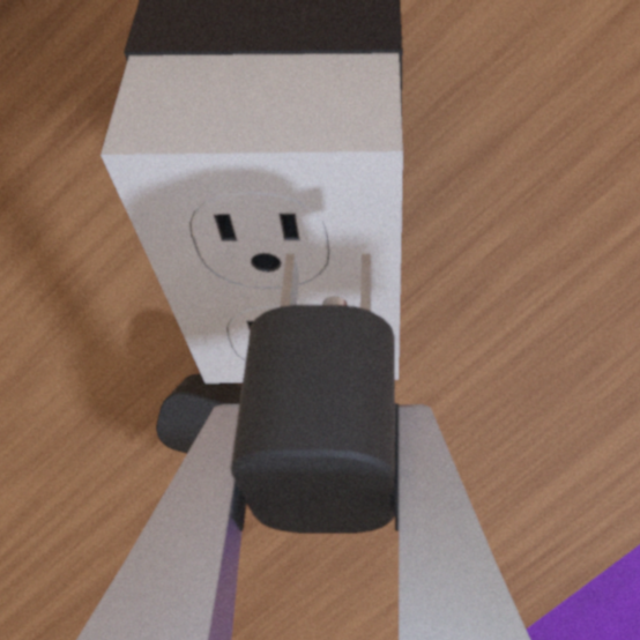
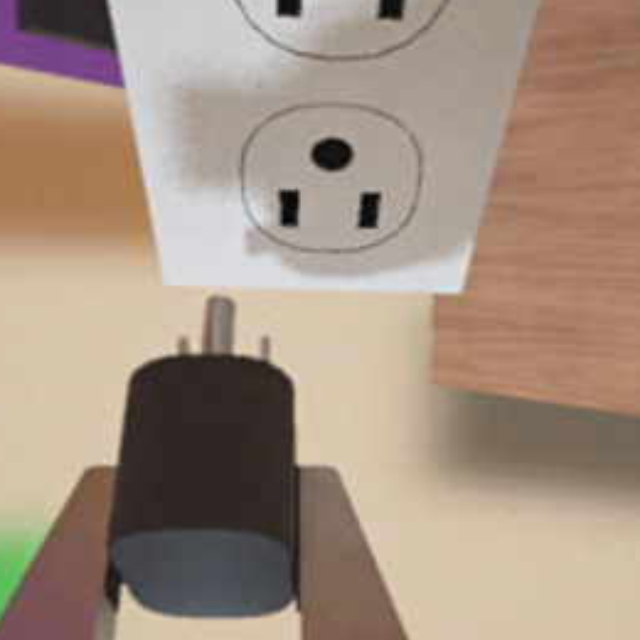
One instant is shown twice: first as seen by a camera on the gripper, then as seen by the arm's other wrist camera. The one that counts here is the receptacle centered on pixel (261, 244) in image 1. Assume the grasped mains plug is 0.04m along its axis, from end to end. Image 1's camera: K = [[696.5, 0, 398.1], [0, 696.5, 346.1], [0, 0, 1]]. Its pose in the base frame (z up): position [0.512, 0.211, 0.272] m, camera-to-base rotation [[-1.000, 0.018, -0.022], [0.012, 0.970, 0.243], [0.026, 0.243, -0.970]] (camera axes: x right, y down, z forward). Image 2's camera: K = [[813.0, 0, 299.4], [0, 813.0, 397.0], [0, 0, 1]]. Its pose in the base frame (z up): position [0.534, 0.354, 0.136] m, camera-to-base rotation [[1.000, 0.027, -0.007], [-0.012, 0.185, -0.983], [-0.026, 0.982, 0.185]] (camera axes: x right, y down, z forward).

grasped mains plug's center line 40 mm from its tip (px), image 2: [207, 578]
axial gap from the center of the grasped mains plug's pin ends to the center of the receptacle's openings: 1.90 cm
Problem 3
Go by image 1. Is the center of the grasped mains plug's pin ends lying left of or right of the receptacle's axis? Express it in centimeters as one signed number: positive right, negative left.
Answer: 1.38
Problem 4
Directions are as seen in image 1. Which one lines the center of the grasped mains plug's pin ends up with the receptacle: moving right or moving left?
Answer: left
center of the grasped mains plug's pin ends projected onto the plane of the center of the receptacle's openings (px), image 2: [232, 236]
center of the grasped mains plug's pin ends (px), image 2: [223, 327]
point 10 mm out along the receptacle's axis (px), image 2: [330, 232]
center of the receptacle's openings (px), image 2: [330, 185]
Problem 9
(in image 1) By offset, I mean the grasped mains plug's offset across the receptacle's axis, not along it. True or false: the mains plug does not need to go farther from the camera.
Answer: False
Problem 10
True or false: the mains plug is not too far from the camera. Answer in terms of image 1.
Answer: True
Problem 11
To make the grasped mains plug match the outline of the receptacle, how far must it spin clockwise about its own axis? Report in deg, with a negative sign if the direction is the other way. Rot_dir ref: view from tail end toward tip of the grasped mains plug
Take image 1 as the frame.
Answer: 1
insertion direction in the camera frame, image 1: [-0.03, -0.85, 0.53]
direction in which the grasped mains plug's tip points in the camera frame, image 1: [0.00, -0.84, 0.54]
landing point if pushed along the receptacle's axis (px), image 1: [334, 203]
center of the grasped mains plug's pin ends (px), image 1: [332, 282]
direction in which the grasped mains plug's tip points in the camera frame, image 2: [0.00, -0.84, 0.54]
